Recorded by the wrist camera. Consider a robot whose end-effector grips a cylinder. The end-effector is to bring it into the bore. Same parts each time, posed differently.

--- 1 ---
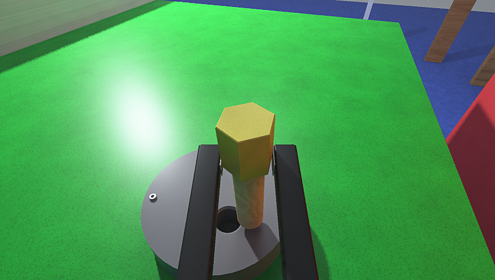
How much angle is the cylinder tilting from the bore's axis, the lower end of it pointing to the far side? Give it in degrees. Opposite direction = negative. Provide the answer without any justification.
+4

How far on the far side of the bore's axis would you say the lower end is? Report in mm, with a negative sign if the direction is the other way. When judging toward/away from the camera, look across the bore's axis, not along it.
-2.4

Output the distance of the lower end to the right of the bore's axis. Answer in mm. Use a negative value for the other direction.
+17.5
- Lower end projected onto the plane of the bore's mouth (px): (250, 220)
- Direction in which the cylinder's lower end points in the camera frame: [0.03, 0.69, 0.72]
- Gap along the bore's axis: 6.6 mm

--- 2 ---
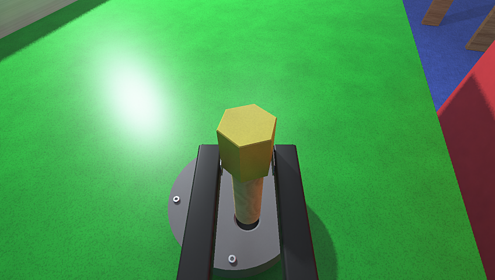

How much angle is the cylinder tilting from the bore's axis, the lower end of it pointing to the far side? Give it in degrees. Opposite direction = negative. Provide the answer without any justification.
0

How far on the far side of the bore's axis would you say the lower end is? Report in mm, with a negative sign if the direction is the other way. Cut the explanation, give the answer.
-6.3

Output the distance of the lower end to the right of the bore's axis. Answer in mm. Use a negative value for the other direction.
+0.1
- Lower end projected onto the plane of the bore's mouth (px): (247, 224)
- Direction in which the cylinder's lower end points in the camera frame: [0.00, 0.65, 0.76]
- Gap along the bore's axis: 27.0 mm
